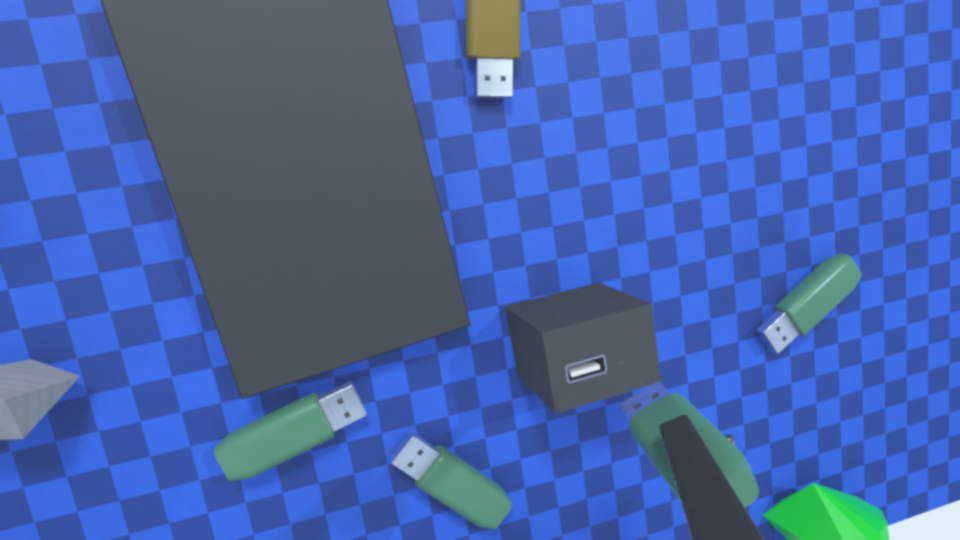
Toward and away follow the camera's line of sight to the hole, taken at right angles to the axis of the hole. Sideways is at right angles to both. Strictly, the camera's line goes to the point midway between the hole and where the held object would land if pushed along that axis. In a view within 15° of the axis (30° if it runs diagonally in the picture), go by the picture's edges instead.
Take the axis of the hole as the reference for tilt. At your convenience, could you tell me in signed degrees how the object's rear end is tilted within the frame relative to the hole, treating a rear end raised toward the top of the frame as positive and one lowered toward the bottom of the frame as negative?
-8°
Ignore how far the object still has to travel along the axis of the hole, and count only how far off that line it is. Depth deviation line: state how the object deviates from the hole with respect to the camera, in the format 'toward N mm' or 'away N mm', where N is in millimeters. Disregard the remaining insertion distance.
away 2.0 mm
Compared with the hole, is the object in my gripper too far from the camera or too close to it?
It's too far from the camera.
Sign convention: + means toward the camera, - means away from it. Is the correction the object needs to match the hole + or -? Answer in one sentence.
The correction is +.
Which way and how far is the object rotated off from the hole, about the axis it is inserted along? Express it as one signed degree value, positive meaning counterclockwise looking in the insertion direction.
+20°
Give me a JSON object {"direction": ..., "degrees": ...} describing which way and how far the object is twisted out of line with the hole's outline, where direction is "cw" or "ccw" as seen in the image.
{"direction": "ccw", "degrees": 20}
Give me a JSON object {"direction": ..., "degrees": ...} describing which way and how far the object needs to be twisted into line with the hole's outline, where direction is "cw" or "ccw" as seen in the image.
{"direction": "cw", "degrees": 20}
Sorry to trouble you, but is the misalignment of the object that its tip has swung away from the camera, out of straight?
Yes
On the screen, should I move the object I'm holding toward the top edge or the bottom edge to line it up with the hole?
bottom
